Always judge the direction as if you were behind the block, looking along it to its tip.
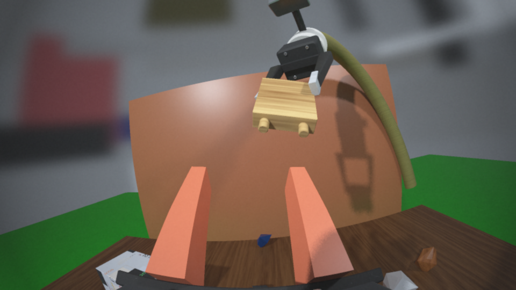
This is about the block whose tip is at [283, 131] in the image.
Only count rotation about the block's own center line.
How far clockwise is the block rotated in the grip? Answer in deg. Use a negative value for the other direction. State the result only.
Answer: -28
